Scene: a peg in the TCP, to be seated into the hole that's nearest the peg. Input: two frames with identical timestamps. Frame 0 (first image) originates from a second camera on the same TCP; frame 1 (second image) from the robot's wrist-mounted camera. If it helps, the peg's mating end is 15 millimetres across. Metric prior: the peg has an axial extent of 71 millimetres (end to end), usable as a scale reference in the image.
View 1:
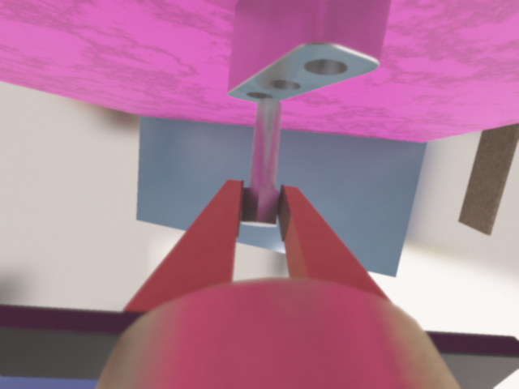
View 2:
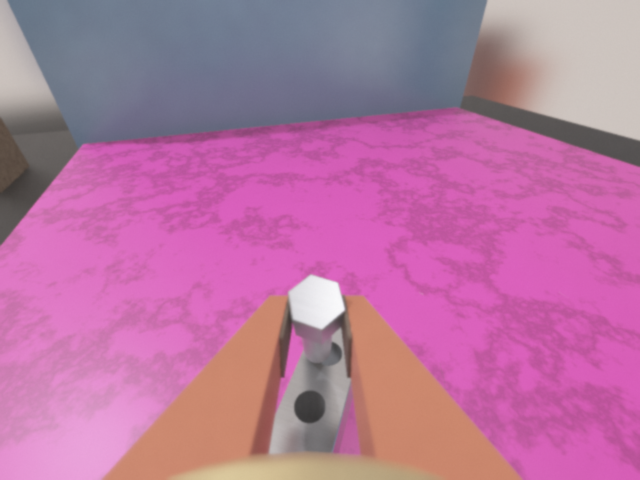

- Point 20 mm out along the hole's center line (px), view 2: (329, 330)
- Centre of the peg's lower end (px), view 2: (317, 348)
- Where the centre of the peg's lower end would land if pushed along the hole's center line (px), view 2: (317, 353)
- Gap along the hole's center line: 4.6 mm
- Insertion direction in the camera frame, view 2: [0.00, 0.81, 0.59]
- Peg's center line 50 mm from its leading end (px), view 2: (316, 319)
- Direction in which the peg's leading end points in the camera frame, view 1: [0.09, -0.98, 0.19]
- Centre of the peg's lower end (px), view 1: (269, 105)
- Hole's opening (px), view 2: (328, 352)
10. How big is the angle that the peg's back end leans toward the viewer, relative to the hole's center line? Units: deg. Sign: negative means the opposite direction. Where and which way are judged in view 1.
20
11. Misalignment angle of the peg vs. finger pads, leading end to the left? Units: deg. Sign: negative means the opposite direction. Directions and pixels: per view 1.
0
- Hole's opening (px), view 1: (259, 95)
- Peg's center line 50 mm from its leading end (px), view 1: (261, 187)
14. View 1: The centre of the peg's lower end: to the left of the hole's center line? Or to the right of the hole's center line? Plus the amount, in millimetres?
Right, 6.4 mm
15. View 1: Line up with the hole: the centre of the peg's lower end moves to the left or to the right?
Left
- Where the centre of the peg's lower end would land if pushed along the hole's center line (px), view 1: (270, 97)
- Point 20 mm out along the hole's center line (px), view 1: (255, 130)
